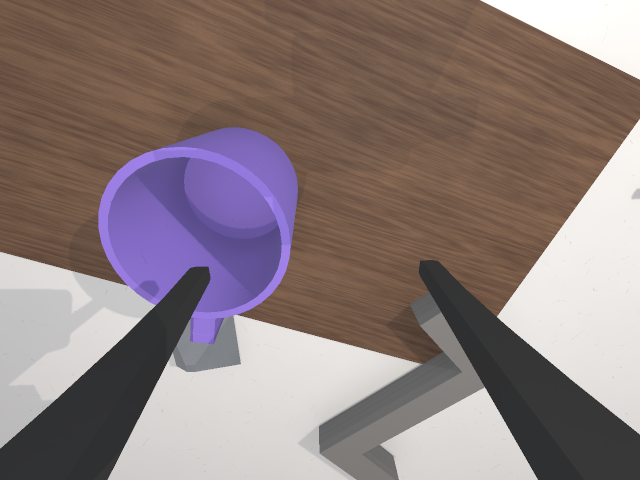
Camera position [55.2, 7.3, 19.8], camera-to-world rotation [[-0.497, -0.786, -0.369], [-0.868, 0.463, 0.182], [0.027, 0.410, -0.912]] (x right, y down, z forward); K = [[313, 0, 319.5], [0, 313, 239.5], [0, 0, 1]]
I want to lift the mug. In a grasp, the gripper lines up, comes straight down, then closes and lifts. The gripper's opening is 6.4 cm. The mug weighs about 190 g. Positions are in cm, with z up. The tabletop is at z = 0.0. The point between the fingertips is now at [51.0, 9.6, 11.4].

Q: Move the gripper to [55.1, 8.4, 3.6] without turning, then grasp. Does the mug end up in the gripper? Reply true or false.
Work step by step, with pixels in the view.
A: Open fingertips: [224, 114] and [358, 112]
Their height above the table: 3.6 cm
Way in: clear.
Between the pads: nothing. They close 0.6 cm to the side of it.
Answer: false

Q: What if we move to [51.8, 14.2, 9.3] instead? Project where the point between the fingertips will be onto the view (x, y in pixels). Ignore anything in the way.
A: [202, 279]

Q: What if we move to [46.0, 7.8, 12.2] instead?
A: [438, 370]

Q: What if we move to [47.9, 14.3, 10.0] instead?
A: [253, 359]

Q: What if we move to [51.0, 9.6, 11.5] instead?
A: [315, 270]
